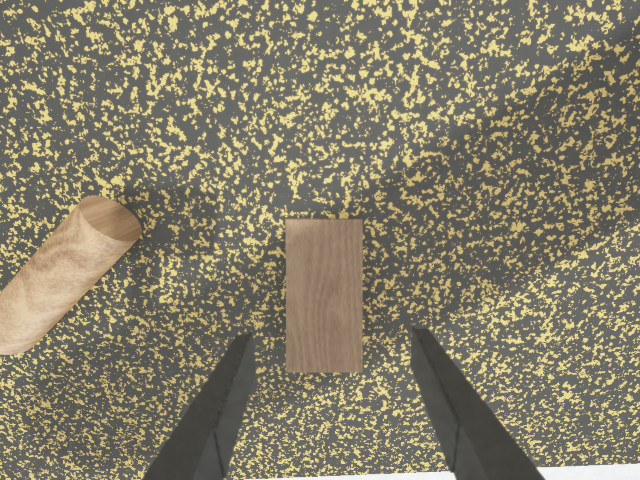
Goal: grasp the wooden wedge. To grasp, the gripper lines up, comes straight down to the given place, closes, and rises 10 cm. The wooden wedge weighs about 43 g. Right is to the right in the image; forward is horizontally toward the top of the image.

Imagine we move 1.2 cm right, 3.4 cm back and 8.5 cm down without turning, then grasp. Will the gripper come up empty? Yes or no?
Yes
